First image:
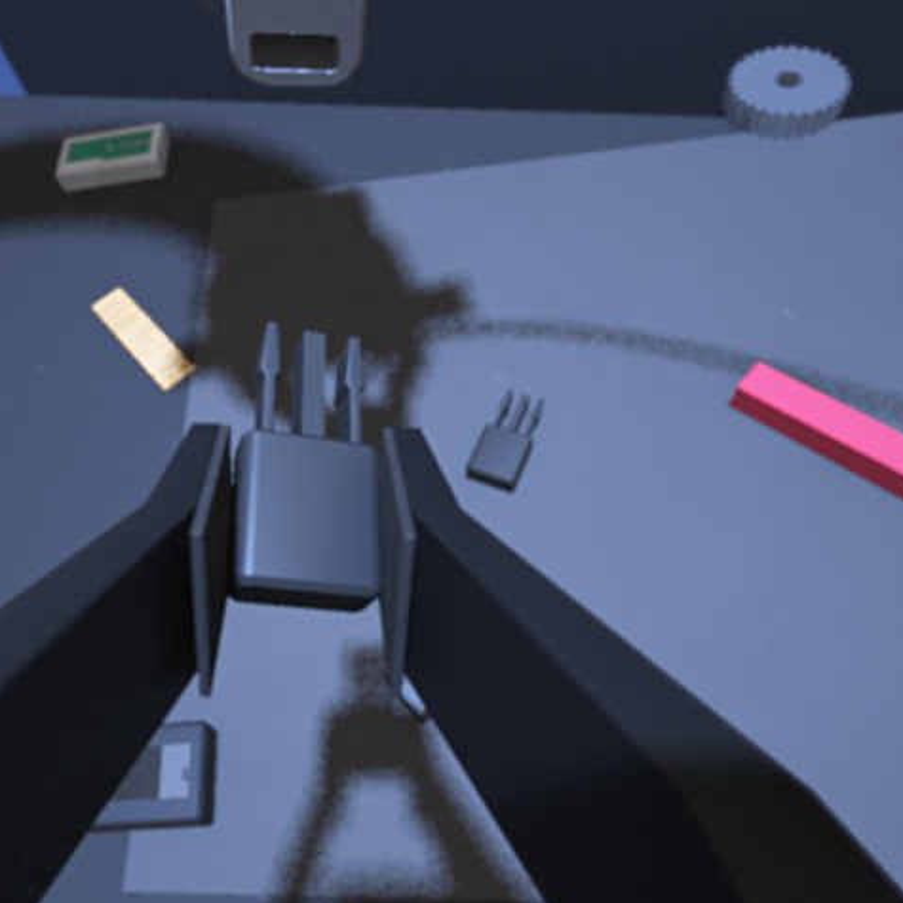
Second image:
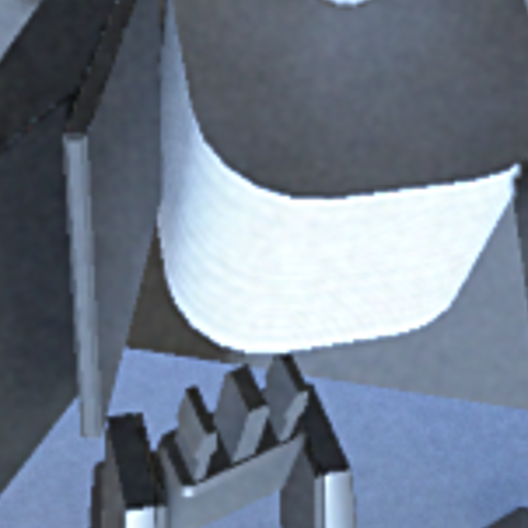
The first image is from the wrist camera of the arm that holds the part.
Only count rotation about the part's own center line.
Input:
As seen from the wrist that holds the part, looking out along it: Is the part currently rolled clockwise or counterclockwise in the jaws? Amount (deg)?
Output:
Clockwise, 15°

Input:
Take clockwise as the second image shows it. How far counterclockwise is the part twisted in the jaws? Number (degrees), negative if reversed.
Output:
15

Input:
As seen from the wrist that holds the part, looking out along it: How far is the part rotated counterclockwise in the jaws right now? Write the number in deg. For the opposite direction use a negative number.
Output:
-15
